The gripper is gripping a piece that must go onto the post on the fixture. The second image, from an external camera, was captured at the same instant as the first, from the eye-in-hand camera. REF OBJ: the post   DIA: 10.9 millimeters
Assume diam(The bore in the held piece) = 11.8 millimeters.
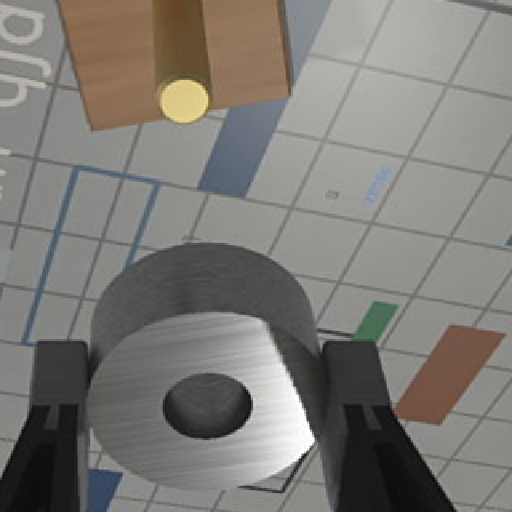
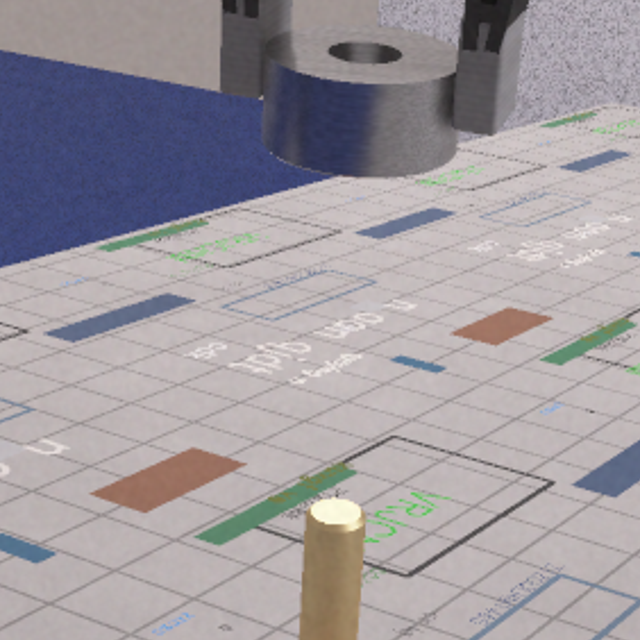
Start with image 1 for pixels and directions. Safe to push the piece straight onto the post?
Yes. It's lined up and straight, so push it straight on.
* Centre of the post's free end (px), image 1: [184, 101]
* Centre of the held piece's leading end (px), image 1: [202, 333]
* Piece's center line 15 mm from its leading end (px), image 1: [207, 405]
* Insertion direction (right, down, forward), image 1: [0.00, -0.61, 0.79]
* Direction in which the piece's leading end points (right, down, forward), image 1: [0.00, -0.61, 0.79]
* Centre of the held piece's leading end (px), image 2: [359, 144]
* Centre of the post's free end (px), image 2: [336, 511]
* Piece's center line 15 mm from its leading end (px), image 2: [365, 54]
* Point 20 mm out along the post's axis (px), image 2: [342, 412]
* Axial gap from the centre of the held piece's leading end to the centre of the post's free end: 69 mm
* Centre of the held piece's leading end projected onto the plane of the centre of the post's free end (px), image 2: [336, 511]
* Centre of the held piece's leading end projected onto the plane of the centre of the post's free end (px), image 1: [184, 101]
